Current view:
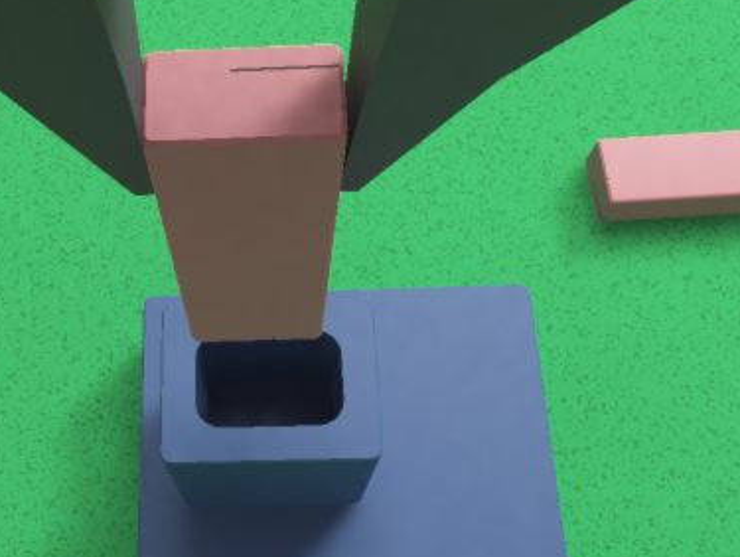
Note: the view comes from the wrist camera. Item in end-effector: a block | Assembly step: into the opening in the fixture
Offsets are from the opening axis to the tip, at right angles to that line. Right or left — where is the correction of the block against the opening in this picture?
Right

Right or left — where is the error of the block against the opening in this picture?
Left

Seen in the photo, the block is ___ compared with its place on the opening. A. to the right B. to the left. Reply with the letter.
B

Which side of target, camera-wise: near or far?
Far.

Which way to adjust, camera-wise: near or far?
Near.
